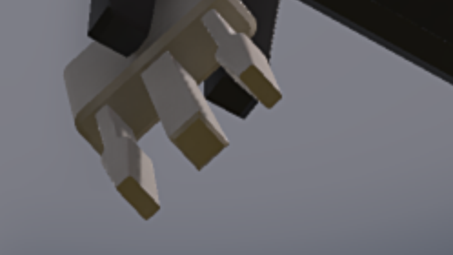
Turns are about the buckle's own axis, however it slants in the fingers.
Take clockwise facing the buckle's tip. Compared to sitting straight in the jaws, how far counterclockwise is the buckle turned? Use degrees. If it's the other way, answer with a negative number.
-19
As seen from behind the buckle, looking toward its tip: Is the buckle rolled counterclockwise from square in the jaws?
Yes
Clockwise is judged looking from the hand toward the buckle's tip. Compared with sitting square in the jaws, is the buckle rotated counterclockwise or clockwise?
Counterclockwise
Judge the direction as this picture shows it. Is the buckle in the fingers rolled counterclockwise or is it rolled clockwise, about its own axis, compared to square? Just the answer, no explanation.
Clockwise
